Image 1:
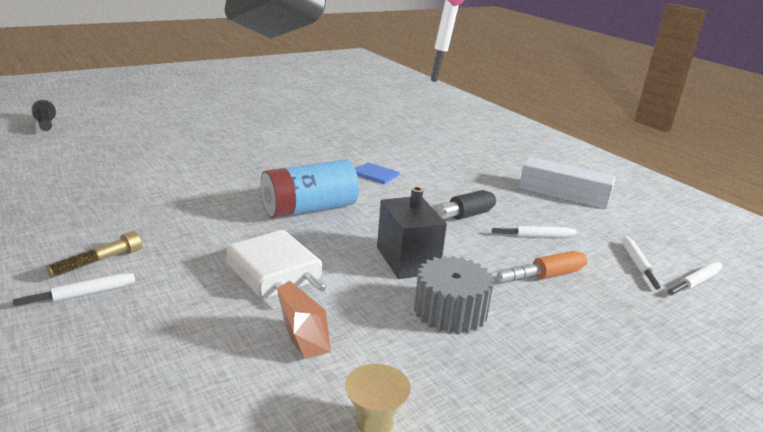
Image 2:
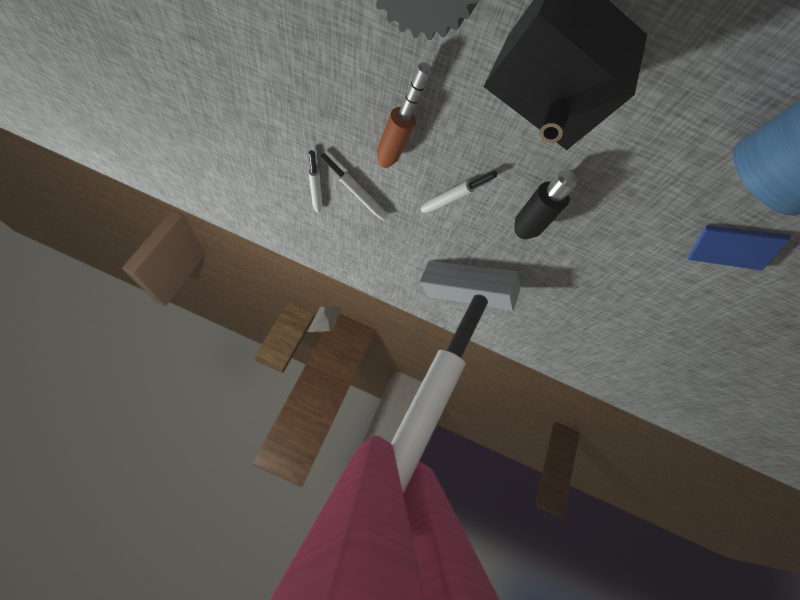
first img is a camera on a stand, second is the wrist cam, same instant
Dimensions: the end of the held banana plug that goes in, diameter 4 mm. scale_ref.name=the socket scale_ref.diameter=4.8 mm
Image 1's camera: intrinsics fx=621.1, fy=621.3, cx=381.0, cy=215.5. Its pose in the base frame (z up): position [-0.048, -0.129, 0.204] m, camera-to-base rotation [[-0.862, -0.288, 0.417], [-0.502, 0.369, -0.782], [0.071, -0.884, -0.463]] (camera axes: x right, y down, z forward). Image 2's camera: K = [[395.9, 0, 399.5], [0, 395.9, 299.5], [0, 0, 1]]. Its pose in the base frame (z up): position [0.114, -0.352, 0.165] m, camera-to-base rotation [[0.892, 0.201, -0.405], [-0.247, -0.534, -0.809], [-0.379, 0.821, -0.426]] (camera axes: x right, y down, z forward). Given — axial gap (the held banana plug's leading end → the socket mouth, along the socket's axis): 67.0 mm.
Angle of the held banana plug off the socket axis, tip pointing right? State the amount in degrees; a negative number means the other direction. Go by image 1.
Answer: -7
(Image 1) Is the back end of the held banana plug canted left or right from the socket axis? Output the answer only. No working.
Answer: Right
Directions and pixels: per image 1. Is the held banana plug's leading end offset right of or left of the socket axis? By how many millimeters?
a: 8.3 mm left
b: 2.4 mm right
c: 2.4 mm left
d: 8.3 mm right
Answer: b
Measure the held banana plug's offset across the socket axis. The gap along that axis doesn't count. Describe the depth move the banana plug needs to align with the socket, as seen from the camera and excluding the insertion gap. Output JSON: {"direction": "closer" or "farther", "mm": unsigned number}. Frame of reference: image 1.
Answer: {"direction": "farther", "mm": 2.1}
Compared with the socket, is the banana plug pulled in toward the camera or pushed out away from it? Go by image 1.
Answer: Pulled in
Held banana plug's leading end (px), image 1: (433, 81)
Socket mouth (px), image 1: (417, 189)
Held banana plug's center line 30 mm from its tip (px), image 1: (446, 26)
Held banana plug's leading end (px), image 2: (481, 297)
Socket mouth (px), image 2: (550, 133)
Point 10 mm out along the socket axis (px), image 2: (544, 153)
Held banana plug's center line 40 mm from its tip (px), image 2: (409, 443)
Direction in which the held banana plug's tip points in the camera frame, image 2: [0.47, -0.81, 0.36]
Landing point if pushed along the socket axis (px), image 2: (541, 130)
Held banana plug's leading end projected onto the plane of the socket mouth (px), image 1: (421, 190)
